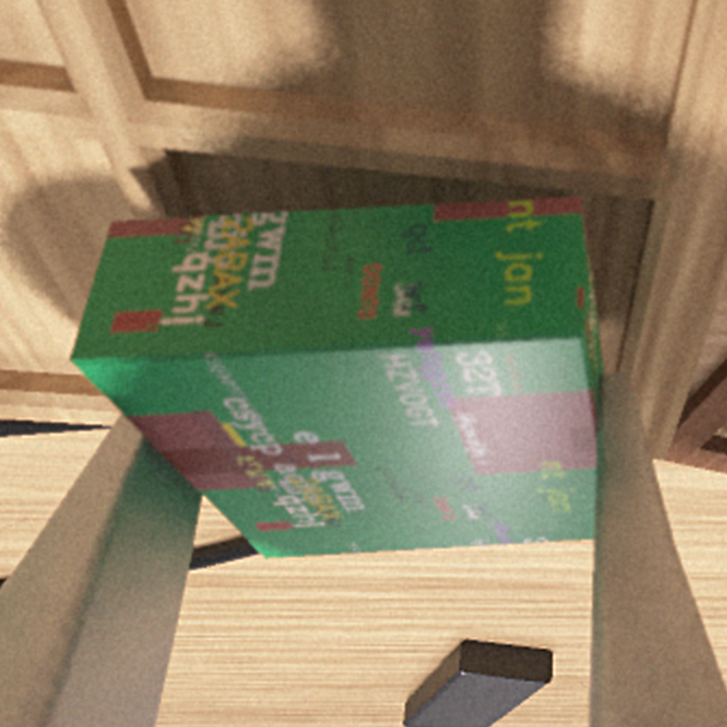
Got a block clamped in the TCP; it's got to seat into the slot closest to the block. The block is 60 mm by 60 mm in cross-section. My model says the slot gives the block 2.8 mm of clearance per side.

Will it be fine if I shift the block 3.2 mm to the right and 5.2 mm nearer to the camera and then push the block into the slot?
Not yet. That move goes the wrong way. Swing the block's tail end 2 degrees to the left, pivoting on its leading end. Twist it 10 degrees clockwise, as seen from its tail end. Shift the block 3.2 mm to the right and 5.2 mm further from the camera. Then slide it straight in.
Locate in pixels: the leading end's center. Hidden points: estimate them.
(406, 340)
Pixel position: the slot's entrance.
(429, 328)
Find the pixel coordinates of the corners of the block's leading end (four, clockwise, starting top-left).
(112, 218), (581, 193), (611, 426), (282, 445)
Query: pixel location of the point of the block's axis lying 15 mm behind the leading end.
(398, 424)
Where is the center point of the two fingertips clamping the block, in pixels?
(398, 403)
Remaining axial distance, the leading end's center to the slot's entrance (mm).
6.8 mm
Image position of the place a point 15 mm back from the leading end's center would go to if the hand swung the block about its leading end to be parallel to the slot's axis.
(394, 423)
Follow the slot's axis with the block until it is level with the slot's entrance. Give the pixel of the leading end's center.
(411, 306)
